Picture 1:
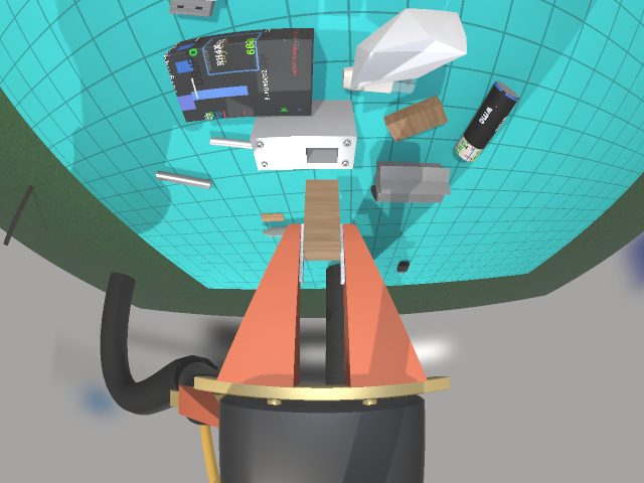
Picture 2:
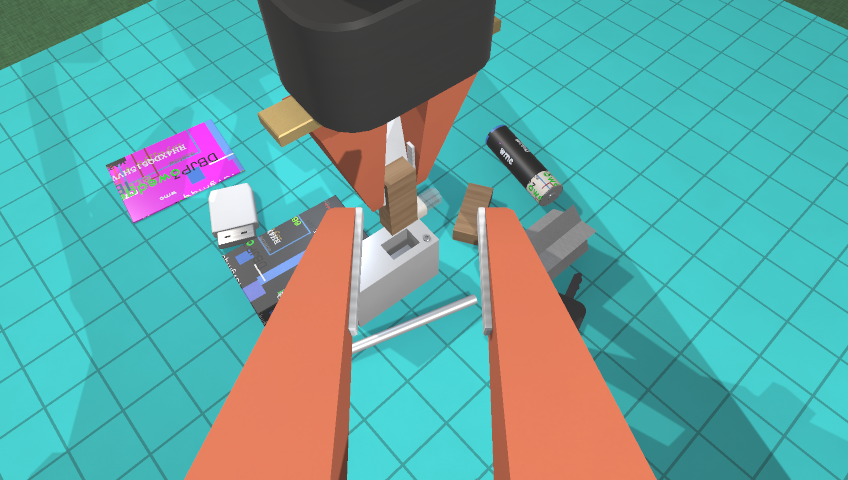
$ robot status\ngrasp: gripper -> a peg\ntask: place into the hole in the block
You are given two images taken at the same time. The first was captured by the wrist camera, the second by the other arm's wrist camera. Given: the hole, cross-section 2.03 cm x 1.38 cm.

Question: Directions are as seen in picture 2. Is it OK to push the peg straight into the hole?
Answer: No. Shift the peg 0.8 mm away from the camera. Then push it straight in.
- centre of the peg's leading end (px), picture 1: (322,186)
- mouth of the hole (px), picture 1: (322,155)
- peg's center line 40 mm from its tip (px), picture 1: (321,248)
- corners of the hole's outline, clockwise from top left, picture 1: (305,147), (338,147), (337,163), (306,163)
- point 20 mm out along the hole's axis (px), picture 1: (322,178)
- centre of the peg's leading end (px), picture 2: (399,221)
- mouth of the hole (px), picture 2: (400,243)
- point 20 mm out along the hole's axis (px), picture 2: (398,225)
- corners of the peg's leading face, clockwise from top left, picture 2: (380,222), (405,206), (417,219), (392,236)
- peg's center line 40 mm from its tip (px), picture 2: (395,176)
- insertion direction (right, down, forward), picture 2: [0.02, 0.54, 0.84]
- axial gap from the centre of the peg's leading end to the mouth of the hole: 25.1 mm
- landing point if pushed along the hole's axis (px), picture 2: (401,244)
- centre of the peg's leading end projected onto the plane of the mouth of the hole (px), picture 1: (322,156)
